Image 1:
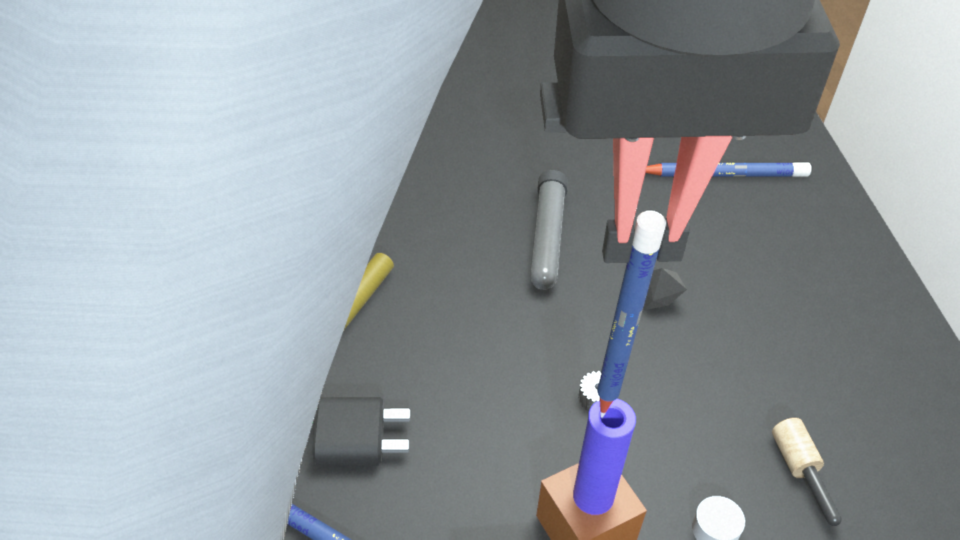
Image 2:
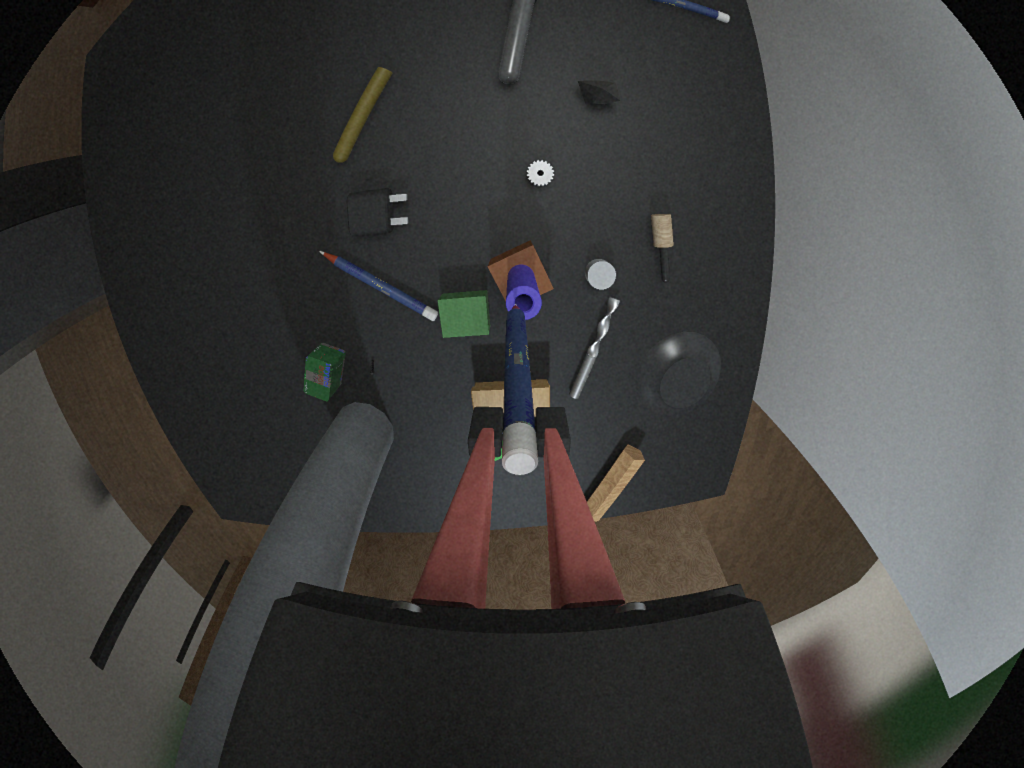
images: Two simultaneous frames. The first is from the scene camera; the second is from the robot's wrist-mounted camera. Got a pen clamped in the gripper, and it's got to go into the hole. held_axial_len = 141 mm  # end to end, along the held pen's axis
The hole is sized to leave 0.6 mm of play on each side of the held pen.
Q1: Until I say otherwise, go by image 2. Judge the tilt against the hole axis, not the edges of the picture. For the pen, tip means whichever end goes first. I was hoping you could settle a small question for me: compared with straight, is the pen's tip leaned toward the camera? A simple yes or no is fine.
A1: Yes
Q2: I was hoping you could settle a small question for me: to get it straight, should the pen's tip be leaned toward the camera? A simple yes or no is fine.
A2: No
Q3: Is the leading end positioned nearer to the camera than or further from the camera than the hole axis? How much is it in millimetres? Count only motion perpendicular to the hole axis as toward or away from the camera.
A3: 0 mm
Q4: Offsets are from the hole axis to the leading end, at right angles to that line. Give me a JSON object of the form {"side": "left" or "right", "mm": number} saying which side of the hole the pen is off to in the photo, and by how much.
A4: {"side": "left", "mm": 5}
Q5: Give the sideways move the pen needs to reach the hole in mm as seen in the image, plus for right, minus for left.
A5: +5 mm
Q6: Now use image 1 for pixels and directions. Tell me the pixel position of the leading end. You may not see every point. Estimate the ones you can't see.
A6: [601, 416]
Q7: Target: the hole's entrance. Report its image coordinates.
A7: [612, 417]
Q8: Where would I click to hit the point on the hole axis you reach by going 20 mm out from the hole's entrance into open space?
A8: [617, 393]
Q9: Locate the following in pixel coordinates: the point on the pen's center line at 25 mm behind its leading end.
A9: [608, 388]
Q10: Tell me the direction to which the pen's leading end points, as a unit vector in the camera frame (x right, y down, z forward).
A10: [-0.03, 0.64, 0.77]
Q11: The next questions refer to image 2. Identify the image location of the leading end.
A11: [515, 304]
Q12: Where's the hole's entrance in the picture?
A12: [523, 303]
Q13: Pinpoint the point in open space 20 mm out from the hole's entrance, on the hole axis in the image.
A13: [524, 312]
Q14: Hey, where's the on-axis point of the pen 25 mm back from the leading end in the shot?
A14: [515, 318]
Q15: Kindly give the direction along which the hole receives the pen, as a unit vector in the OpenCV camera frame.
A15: [0.00, -0.49, 0.87]
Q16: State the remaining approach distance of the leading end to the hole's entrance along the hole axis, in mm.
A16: 2 mm
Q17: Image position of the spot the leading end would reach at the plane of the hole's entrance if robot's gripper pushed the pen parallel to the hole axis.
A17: [515, 304]
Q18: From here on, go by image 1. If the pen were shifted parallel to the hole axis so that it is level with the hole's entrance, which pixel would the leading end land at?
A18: [601, 418]
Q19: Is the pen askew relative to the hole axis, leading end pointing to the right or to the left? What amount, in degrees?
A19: left, 0.9°
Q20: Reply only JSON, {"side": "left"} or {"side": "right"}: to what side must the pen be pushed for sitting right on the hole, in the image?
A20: {"side": "right"}
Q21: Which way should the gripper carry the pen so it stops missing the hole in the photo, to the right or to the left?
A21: It should carry it to the right.
